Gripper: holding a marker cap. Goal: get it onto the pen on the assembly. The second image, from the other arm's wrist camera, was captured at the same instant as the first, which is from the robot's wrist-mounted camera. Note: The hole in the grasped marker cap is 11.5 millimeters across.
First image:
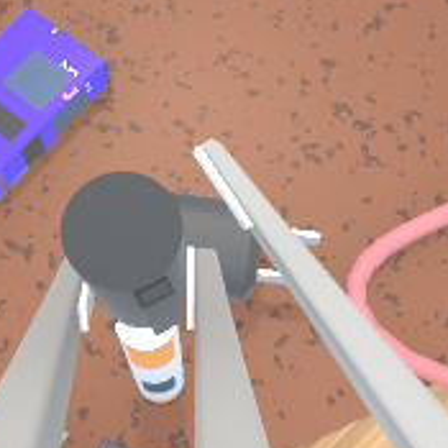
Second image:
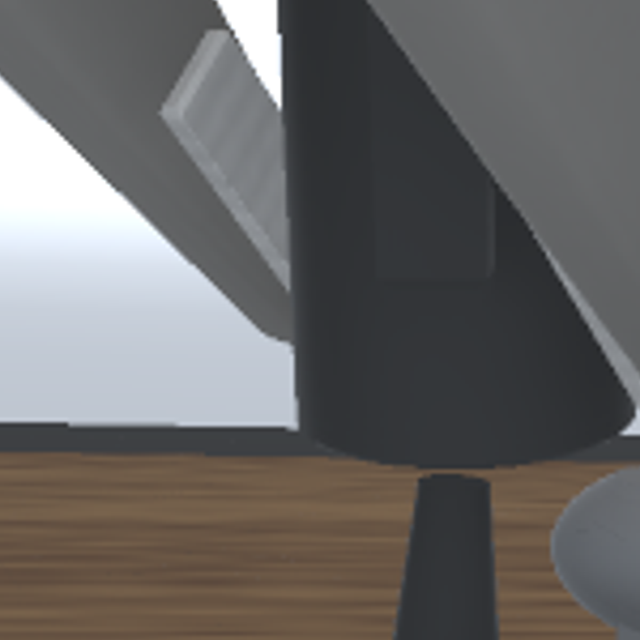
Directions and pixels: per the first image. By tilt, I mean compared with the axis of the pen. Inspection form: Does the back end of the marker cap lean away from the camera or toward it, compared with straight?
The back end leans 7.6° toward the camera.
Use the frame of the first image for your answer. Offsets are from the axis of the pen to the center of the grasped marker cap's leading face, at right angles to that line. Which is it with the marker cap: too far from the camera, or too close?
Too close to the camera, 1.8 mm.
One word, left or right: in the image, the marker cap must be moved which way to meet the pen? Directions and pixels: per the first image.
left
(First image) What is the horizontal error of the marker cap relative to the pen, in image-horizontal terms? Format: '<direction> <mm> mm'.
right 1.1 mm
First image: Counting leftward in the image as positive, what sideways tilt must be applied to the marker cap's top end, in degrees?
-1.7°
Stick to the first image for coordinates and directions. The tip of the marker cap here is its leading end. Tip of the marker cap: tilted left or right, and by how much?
Right by 1.7°
